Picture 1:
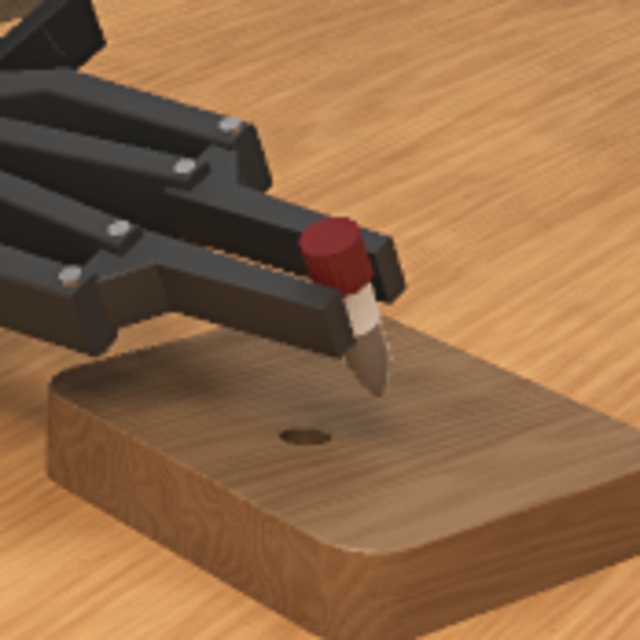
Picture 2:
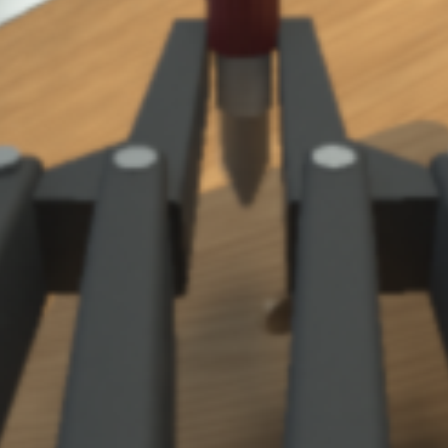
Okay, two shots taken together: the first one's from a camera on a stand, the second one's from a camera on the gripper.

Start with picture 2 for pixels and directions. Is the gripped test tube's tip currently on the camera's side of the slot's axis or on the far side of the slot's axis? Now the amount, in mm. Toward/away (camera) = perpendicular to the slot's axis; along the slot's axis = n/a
far side, 16.3 mm
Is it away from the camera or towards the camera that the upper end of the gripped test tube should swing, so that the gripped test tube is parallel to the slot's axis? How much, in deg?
away, 9.1 deg
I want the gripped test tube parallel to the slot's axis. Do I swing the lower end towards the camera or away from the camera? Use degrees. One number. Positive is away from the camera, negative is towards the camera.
-9.1
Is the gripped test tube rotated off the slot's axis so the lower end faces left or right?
left
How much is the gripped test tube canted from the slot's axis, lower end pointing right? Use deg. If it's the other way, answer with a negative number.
-23.8
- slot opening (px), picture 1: x=305, y=433
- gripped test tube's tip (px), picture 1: x=379, y=396
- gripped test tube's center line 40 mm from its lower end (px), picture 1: x=331, y=240
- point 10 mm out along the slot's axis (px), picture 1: x=308, y=386
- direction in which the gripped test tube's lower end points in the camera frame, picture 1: [0.25, 0.83, 0.49]
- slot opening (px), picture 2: x=291, y=308
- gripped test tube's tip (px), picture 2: x=246, y=207
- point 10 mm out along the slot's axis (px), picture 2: x=264, y=264
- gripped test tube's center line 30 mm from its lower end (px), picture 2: x=243, y=47
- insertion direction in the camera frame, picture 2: [0.43, 0.85, 0.29]
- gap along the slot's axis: 12.2 mm
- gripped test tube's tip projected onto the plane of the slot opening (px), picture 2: x=276, y=258
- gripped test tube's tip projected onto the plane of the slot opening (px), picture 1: x=376, y=454
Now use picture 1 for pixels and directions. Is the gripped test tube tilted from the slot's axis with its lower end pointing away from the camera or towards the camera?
away
